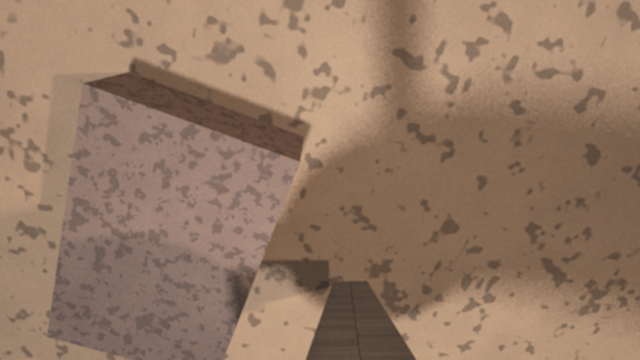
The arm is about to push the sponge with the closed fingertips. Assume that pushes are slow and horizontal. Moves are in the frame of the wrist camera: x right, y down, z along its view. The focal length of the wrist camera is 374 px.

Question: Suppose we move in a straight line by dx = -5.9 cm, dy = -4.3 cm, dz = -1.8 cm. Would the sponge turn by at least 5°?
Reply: Yes

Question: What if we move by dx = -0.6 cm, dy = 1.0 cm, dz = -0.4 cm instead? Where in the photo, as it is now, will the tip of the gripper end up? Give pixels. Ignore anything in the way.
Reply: [335, 322]

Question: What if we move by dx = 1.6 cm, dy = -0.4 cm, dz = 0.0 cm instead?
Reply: [390, 284]

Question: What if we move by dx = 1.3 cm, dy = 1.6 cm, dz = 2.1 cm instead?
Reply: [373, 314]

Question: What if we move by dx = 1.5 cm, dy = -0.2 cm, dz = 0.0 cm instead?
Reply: [386, 289]
